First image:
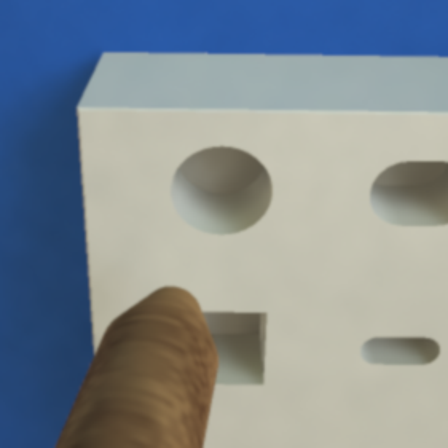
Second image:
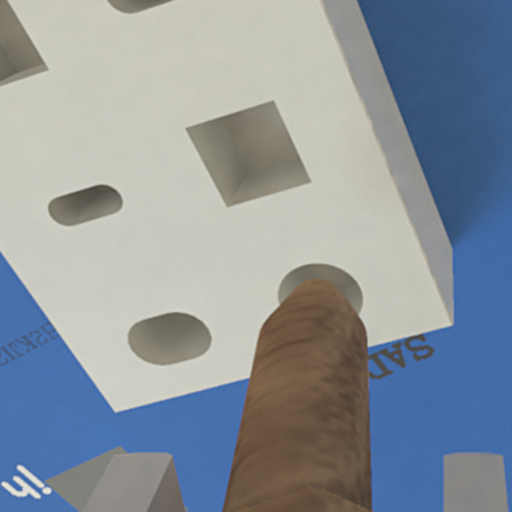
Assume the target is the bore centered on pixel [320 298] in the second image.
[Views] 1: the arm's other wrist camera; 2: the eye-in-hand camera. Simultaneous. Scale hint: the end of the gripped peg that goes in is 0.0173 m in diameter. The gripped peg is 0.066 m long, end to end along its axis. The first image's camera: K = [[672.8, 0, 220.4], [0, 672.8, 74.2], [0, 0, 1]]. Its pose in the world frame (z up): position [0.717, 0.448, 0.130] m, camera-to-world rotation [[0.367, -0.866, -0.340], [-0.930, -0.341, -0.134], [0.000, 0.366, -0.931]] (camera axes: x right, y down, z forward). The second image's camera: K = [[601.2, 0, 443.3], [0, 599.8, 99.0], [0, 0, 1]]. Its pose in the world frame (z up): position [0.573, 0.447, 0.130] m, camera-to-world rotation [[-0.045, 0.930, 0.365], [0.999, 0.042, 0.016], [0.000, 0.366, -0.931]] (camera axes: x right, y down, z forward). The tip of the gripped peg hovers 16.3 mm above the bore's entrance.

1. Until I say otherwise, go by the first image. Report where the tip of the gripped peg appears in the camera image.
(173, 309)
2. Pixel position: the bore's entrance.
(221, 191)
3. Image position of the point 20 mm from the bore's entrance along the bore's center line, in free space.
(221, 263)
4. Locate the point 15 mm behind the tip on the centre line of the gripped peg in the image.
(151, 380)
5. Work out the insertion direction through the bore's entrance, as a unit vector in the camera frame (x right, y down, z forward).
[0.00, -0.37, 0.93]
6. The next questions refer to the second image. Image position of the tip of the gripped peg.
(316, 299)
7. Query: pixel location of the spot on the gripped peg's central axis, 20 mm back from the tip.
(309, 390)
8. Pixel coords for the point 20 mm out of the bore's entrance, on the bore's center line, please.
(299, 373)
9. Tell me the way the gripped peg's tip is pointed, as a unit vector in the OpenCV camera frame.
[-0.14, -0.35, 0.93]
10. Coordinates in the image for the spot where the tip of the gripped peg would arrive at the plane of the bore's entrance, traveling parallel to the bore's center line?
(332, 244)
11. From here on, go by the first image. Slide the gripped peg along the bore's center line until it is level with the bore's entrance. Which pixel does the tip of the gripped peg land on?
(179, 247)
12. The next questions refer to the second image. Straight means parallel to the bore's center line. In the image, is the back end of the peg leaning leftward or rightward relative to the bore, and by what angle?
Rightward, 7°
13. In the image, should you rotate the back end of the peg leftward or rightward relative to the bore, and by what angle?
Leftward, 7°
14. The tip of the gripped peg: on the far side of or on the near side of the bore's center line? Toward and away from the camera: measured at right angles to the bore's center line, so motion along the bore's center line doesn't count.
Near side
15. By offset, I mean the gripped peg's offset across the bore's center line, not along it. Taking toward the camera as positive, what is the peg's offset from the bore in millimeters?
14 mm
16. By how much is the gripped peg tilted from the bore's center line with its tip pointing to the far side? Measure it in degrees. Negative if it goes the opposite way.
+3
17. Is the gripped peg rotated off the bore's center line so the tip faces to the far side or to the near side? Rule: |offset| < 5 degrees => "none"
none
